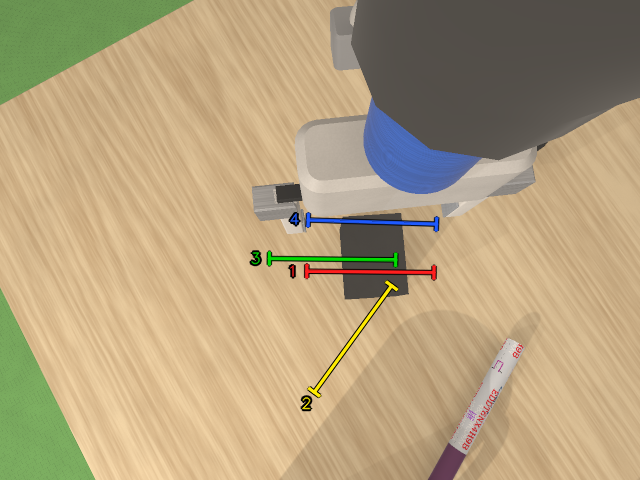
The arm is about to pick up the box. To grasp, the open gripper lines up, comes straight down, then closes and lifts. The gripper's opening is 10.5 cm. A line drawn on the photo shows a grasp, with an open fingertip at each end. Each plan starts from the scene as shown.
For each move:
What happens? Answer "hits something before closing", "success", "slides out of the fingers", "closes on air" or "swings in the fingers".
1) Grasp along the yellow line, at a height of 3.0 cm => hits something before closing
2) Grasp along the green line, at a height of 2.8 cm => hits something before closing
